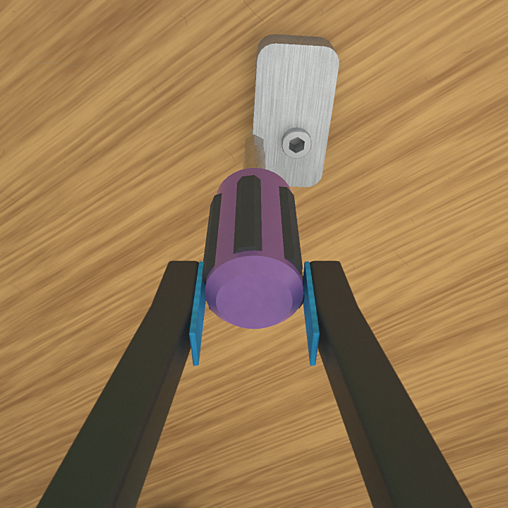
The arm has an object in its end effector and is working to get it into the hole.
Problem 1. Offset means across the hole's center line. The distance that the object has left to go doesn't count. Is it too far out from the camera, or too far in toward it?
Too far in toward the camera, 21.2 mm.
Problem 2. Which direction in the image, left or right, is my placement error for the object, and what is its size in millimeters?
Left, 18.2 mm
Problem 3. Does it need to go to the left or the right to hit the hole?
right
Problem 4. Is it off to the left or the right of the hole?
left
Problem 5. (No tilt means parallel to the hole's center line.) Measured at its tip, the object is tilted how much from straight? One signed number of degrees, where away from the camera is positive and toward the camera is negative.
-2.2°
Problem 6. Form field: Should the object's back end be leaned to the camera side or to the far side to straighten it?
The back end should be leaned 2.2° to the camera side.
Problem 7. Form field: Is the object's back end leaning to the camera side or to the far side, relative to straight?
The back end leans 2.2° to the far side.
